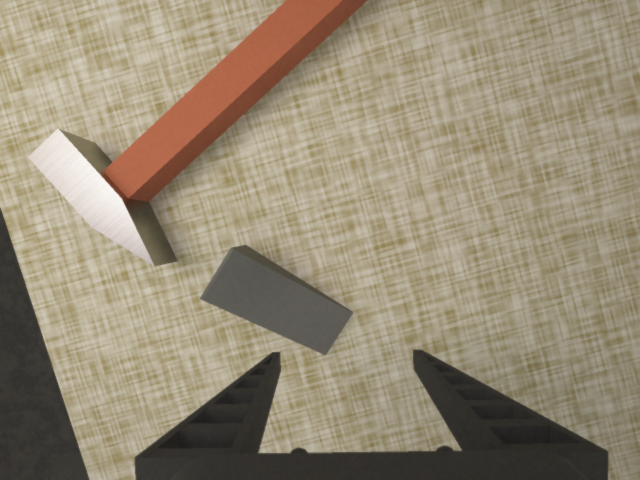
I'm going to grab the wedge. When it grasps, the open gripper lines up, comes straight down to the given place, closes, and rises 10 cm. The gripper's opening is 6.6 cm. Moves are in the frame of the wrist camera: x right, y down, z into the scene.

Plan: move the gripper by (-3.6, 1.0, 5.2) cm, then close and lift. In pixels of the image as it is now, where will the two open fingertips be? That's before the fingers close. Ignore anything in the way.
(241, 341) and (335, 339)

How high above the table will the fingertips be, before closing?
0.5 cm

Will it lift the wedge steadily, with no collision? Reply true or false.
false

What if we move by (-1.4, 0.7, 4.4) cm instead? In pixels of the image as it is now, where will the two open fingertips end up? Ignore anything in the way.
(270, 341) and (368, 339)

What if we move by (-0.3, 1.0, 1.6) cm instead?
(280, 365) and (398, 363)

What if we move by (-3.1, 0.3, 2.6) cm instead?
(235, 346) and (345, 344)

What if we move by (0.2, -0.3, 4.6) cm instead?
(293, 325) and (391, 323)

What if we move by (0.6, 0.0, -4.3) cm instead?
(278, 420) and (476, 417)

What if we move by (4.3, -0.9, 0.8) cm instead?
(363, 337) and (489, 335)

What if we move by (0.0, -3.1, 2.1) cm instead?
(286, 290) and (399, 288)

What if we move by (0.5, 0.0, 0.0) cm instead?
(290, 361) and (423, 359)
